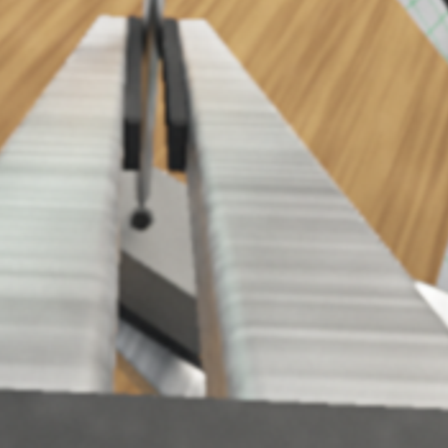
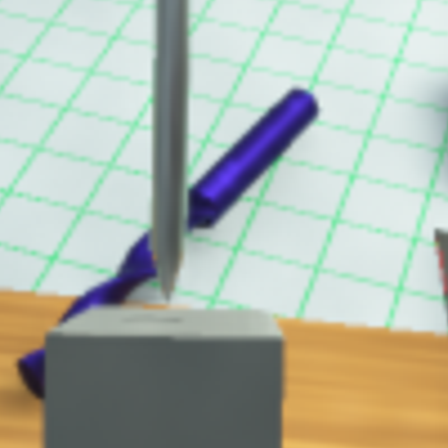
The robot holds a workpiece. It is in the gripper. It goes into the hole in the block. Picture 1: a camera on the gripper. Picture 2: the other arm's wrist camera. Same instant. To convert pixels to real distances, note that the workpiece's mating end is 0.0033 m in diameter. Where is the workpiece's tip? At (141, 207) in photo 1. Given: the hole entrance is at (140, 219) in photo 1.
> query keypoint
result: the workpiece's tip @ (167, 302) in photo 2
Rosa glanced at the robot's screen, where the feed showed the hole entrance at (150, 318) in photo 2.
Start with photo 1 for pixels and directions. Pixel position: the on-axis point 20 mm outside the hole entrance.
(144, 163)

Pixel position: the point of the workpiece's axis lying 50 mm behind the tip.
(151, 45)

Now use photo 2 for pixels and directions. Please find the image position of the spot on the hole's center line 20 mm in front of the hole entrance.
(153, 98)

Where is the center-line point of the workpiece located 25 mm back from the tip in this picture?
(172, 28)

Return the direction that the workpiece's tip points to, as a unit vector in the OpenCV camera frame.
[-0.01, 1.00, 0.07]

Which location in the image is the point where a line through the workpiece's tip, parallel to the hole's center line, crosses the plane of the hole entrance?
(167, 318)

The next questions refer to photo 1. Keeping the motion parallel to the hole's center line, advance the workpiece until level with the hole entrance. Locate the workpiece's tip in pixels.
(141, 211)

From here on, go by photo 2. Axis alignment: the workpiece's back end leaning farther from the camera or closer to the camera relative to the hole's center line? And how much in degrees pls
0°

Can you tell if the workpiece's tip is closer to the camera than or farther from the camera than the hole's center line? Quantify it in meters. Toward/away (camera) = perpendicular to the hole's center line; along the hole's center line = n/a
farther, 0.001 m

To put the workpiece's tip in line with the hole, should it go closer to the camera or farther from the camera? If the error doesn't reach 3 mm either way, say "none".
none
